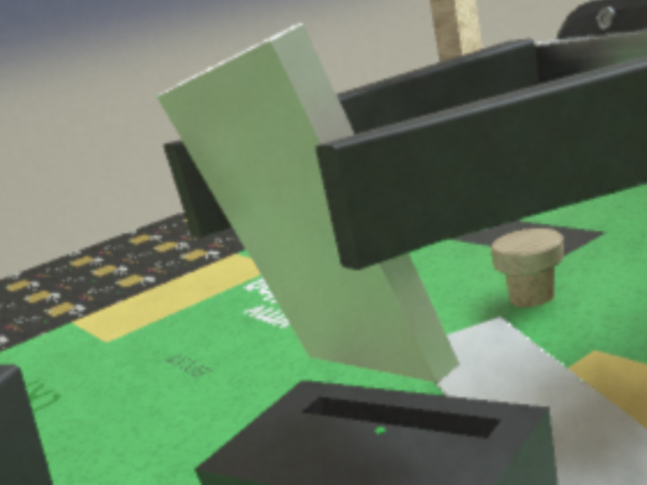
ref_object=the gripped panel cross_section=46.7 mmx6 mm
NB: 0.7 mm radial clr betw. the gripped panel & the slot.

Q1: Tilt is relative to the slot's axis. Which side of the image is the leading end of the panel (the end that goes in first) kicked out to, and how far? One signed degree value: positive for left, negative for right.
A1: -12.7°
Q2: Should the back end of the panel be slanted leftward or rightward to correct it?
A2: It should be slanted rightward.
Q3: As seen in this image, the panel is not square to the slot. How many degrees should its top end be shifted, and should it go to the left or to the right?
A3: 12.7 degrees, to the right
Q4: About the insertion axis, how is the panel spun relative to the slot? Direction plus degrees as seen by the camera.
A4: CW 18.8°
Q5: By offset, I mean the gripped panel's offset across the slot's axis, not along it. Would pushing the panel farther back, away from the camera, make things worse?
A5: No
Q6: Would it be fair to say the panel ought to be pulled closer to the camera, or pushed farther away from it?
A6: pushed
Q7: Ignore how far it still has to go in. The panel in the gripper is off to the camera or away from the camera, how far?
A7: To the camera, 2.2 mm.
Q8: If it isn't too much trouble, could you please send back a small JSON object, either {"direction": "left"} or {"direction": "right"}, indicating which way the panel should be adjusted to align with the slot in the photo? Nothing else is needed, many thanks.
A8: {"direction": "right"}
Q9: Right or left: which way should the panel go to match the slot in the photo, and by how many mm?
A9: Right, 1.1 mm
